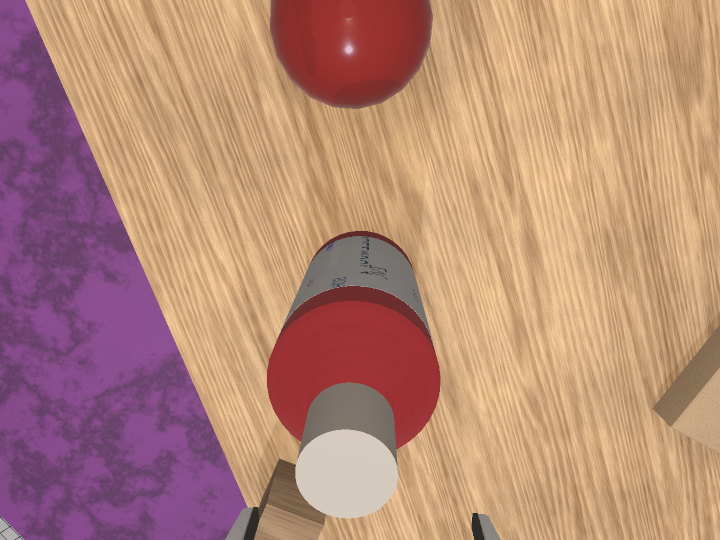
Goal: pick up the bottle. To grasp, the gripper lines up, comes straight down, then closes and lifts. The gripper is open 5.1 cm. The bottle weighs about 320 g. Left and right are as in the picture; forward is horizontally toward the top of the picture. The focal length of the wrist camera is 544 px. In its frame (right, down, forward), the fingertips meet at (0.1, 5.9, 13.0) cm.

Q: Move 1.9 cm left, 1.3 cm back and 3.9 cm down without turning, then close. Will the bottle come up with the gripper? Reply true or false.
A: false

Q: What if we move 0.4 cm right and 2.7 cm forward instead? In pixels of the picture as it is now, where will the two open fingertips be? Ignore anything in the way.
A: (270, 413) and (496, 418)

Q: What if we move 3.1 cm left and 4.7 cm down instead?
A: (193, 411) and (349, 415)

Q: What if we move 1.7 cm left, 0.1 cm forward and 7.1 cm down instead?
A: (251, 374) and (390, 377)
